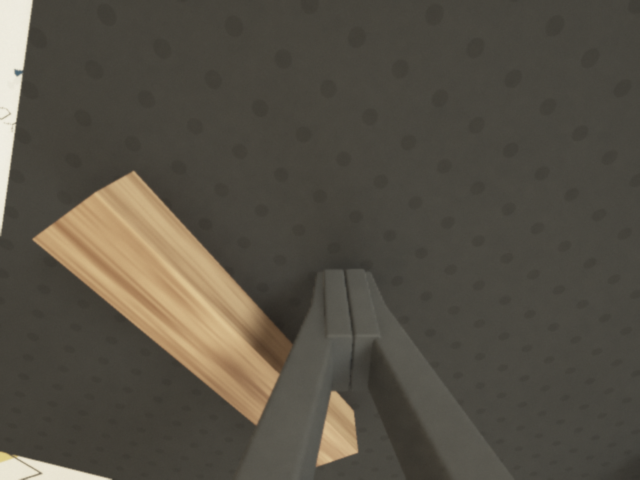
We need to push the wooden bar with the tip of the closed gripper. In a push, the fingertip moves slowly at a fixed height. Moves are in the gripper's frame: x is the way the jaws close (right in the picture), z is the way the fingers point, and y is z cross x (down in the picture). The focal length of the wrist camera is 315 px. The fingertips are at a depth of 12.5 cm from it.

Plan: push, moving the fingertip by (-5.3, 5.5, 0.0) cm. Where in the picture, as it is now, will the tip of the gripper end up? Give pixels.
(227, 387)

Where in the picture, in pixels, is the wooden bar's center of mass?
(238, 349)

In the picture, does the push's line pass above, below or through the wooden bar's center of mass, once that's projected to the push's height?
Below it

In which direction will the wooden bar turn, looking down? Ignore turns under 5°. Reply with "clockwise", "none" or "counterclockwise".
clockwise
